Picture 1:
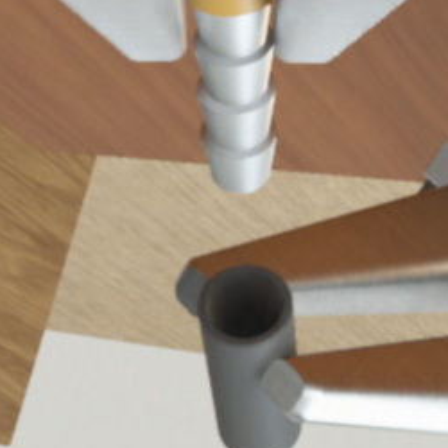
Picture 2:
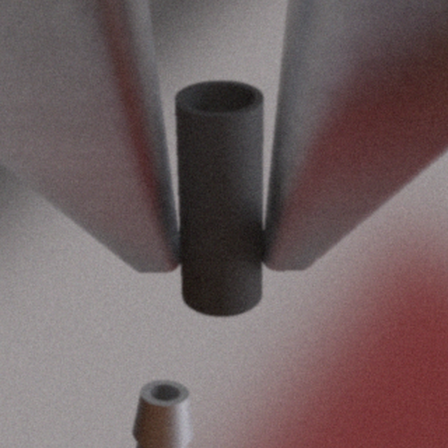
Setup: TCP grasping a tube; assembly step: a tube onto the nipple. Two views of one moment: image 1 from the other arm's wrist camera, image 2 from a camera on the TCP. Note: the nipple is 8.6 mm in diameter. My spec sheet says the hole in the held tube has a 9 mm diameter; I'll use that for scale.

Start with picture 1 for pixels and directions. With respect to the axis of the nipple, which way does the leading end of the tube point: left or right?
left
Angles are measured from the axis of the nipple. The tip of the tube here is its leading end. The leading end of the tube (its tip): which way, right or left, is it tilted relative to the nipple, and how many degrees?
Left, 2.1°
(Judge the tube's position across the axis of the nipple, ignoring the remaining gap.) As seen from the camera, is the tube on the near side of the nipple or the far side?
near
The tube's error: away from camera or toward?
Toward the camera.
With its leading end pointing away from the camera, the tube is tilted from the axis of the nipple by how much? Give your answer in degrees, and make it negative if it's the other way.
-7.0
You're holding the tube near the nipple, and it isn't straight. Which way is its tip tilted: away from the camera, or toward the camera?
toward
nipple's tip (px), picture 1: (240, 171)
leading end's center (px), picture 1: (245, 304)
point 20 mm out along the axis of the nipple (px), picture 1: (246, 281)
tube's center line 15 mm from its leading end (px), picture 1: (252, 367)
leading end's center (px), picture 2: (222, 295)
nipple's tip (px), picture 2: (164, 392)
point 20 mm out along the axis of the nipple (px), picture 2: (171, 263)
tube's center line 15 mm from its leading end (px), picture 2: (220, 200)
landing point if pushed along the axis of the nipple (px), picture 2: (216, 374)
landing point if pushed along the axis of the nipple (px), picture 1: (241, 232)
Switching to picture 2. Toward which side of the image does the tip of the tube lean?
Right
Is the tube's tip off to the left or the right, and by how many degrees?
The right, 4.3°
